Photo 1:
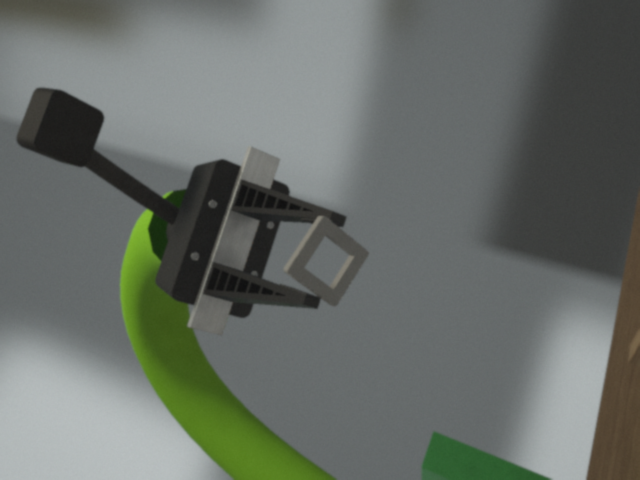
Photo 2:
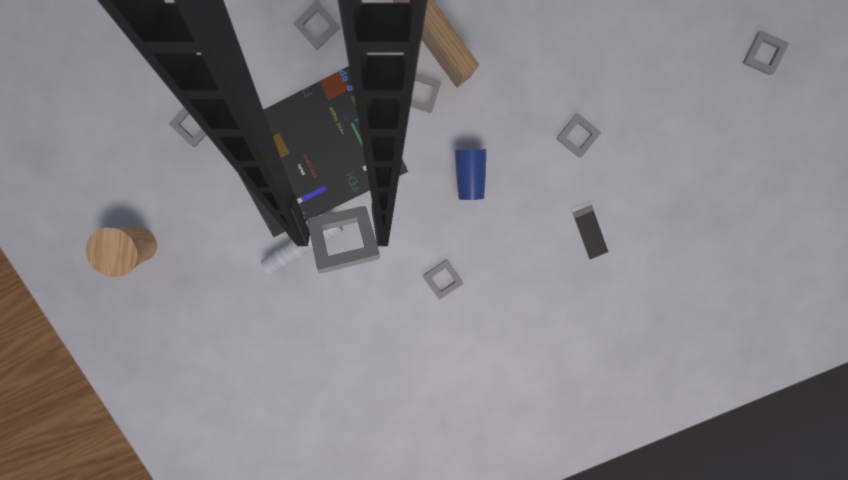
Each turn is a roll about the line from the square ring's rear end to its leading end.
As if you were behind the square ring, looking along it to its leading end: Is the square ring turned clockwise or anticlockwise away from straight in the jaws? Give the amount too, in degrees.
17° anticlockwise
